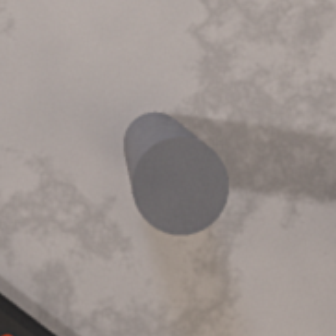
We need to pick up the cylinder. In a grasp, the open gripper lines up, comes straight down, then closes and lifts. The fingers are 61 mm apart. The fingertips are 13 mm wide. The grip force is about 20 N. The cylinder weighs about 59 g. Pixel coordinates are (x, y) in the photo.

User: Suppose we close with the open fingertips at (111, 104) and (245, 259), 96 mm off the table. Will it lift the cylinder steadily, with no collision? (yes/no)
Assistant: yes
